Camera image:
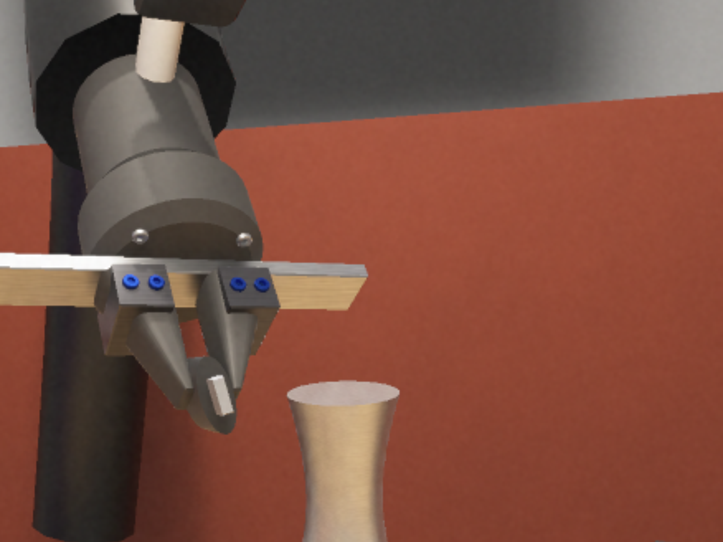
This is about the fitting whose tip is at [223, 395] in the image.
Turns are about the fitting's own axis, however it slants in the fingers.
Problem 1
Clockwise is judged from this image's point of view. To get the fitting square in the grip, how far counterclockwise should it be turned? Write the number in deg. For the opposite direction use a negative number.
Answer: -16
